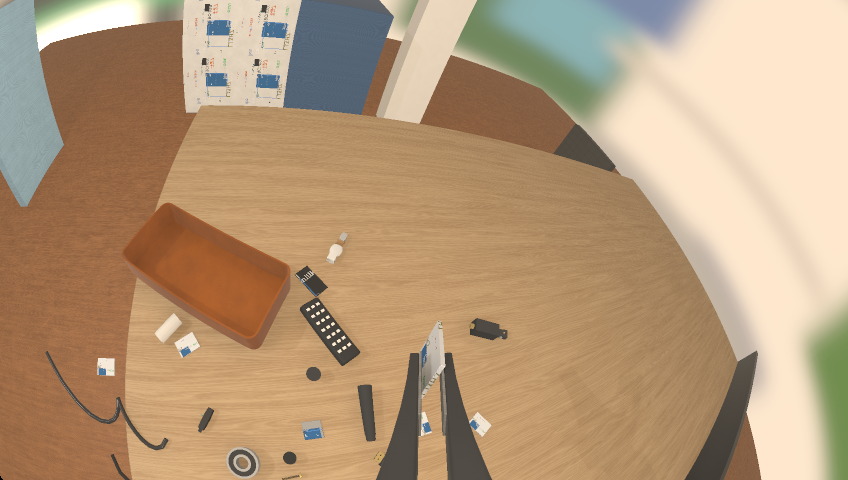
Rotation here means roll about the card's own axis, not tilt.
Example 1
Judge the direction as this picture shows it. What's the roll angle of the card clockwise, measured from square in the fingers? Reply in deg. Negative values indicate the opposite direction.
24

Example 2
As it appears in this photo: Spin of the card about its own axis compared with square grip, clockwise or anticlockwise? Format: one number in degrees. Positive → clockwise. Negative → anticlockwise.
24
